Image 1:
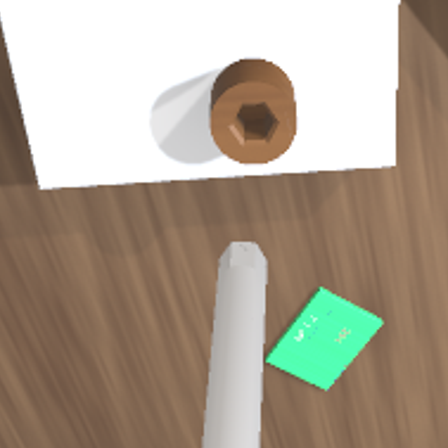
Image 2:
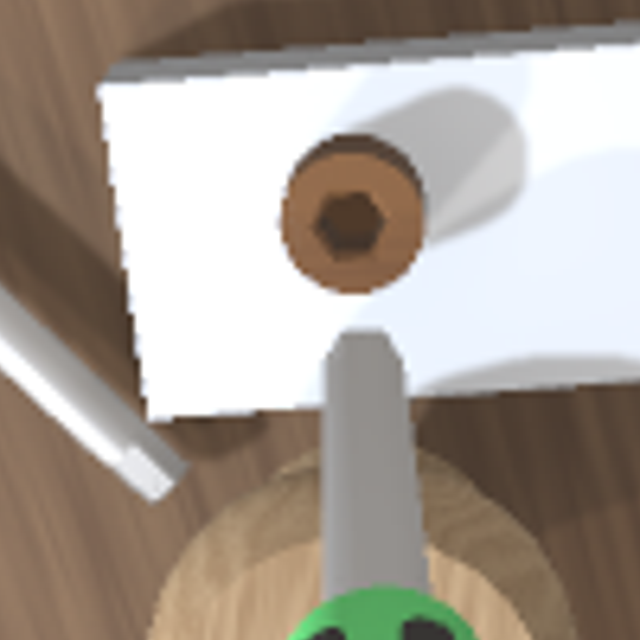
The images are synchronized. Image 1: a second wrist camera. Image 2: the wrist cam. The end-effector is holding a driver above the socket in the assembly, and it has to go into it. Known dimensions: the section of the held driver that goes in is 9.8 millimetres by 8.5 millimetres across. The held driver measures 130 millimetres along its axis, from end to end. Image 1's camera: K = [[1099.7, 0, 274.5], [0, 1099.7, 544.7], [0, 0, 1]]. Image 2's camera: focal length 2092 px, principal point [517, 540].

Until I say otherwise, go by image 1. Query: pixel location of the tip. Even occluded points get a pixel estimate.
[243, 258]
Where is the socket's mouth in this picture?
[253, 124]
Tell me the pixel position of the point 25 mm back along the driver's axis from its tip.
[238, 331]
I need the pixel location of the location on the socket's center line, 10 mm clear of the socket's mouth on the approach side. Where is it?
[254, 144]
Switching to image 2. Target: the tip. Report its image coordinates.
[362, 360]
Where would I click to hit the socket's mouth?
[352, 224]
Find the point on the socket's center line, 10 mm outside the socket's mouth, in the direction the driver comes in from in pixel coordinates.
[350, 243]
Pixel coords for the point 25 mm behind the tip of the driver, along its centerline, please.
[367, 432]
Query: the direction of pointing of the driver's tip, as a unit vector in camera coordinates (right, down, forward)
[-0.09, -0.40, 0.91]
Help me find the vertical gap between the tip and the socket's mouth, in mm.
59
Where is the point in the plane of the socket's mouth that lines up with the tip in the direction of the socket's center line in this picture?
[373, 229]
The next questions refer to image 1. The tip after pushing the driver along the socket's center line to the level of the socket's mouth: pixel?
[241, 121]
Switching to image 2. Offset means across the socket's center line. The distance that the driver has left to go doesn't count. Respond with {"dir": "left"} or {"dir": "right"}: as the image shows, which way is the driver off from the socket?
{"dir": "right"}
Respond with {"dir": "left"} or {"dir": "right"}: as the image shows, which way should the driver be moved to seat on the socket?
{"dir": "left"}
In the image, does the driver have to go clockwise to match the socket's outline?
No.
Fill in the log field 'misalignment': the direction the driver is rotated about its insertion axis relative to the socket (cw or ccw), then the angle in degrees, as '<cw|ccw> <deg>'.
cw 6
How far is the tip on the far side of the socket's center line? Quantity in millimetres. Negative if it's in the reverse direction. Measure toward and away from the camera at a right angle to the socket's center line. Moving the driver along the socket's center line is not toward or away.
0
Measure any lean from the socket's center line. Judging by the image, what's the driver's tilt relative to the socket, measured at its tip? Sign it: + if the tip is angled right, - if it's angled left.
-3°
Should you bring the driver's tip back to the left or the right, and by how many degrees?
The right, 3°
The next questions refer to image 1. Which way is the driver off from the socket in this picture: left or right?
left
